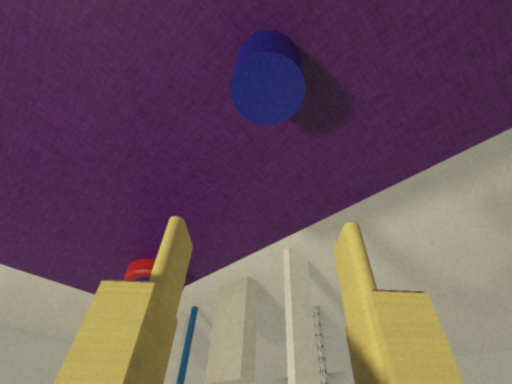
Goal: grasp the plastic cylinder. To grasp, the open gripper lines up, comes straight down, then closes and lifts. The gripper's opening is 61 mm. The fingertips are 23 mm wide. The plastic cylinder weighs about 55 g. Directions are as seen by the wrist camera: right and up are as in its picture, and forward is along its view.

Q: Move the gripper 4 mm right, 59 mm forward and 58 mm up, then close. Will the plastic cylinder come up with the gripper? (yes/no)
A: no

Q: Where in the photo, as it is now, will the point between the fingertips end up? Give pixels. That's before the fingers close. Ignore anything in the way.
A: (266, 128)

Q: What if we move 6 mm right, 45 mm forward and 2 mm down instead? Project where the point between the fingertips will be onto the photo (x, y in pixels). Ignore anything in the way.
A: (272, 226)

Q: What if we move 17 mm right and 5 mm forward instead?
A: (302, 233)

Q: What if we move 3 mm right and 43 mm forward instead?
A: (265, 222)

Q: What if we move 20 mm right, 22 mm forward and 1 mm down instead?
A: (301, 229)
